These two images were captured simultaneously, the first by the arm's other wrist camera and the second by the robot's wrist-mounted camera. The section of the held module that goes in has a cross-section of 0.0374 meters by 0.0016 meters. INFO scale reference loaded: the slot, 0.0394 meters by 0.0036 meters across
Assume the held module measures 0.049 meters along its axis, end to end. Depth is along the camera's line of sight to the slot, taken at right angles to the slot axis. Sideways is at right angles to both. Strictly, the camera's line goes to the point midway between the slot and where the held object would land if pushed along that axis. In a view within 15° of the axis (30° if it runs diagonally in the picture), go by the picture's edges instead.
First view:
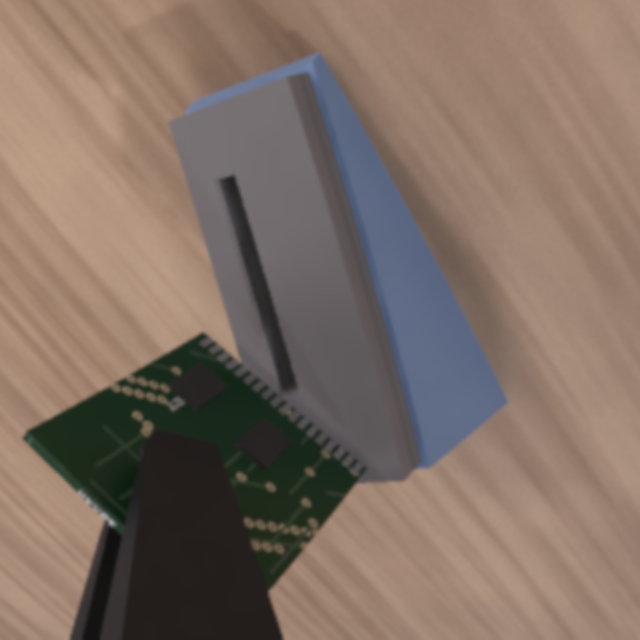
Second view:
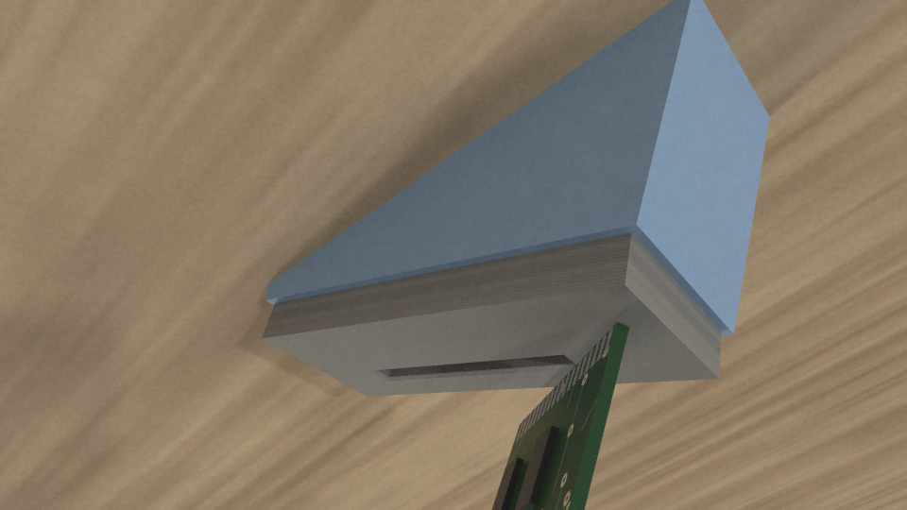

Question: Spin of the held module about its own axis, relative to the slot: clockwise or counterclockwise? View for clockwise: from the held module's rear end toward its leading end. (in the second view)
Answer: Counterclockwise

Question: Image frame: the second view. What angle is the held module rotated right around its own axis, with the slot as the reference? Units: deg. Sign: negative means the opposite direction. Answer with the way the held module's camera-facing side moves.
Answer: -38

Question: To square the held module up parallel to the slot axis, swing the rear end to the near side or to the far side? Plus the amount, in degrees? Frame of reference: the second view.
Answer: Far side, 8 degrees

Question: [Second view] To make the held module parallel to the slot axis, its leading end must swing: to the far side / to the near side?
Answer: Near side

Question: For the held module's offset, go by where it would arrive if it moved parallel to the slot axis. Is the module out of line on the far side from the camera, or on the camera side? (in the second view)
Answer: On the camera side, 13.4 mm.

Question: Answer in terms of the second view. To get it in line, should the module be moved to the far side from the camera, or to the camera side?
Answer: To the far side from the camera, 13.4 mm.

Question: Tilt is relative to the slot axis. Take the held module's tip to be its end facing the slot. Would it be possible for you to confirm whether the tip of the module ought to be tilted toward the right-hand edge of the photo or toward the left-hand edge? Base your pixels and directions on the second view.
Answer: It ought to be tilted toward the left-hand edge.

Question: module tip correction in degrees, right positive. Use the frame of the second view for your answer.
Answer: -7

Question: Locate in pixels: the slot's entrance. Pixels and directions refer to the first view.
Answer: (257, 286)

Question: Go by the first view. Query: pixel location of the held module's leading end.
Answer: (282, 402)

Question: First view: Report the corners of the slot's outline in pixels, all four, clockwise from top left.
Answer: (216, 180), (232, 175), (296, 391), (280, 392)

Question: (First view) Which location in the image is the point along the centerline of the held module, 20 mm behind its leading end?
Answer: (230, 447)

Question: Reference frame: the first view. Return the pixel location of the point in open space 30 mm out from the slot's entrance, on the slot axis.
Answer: (142, 343)

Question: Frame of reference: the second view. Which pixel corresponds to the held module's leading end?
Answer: (566, 381)

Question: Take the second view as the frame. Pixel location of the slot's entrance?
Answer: (464, 369)

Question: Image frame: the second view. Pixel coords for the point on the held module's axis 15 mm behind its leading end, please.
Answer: (537, 481)

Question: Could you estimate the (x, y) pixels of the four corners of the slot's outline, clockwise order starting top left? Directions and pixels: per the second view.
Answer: (374, 371), (562, 356), (575, 366), (387, 379)

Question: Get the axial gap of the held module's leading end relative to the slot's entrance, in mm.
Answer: 3.4 mm

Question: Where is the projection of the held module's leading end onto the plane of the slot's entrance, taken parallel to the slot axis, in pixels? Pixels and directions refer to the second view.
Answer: (570, 359)

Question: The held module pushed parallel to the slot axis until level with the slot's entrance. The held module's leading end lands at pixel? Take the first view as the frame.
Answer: (292, 395)
